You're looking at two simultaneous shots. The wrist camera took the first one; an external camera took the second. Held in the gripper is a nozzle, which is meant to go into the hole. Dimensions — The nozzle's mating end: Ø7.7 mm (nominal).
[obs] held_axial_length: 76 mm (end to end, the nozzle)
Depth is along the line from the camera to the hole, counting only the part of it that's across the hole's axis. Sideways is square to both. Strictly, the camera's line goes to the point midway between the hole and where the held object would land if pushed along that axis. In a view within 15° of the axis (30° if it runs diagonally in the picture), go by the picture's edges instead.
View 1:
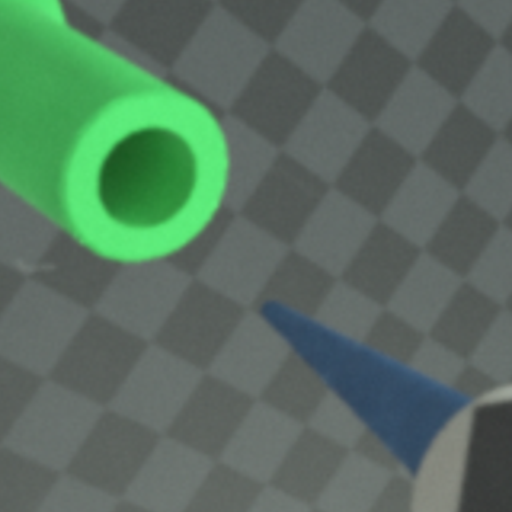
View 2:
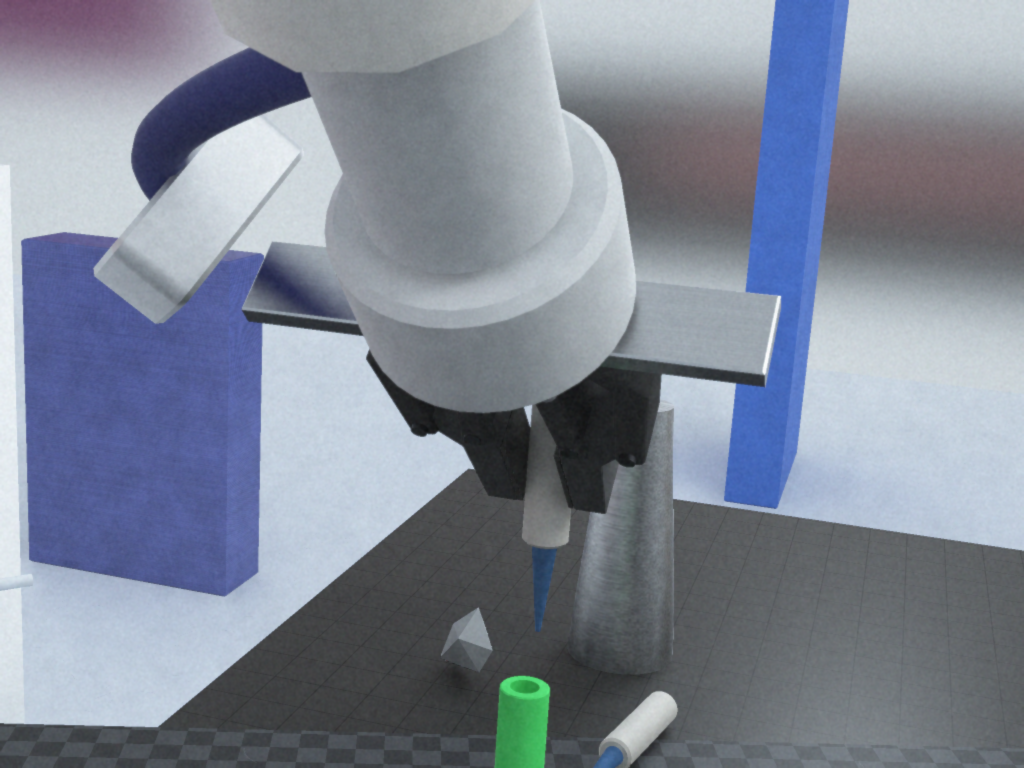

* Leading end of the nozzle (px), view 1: (269,309)
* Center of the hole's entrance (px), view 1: (148,178)
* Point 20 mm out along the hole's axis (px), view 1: (276,263)
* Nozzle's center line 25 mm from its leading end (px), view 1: (461,450)
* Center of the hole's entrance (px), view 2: (524,686)
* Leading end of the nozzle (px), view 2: (537,630)
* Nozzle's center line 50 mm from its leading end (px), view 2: (550,468)
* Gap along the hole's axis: 19.5 mm
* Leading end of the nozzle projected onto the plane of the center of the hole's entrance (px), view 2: (533,691)
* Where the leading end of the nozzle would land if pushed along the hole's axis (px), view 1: (146,223)
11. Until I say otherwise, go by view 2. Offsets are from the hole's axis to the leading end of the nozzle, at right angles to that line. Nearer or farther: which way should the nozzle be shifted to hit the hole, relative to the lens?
Farther
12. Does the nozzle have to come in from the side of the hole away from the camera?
No
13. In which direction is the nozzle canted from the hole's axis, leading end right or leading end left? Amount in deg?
Left, 0.5 deg
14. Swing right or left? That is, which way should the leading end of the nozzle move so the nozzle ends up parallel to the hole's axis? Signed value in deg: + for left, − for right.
-0.5
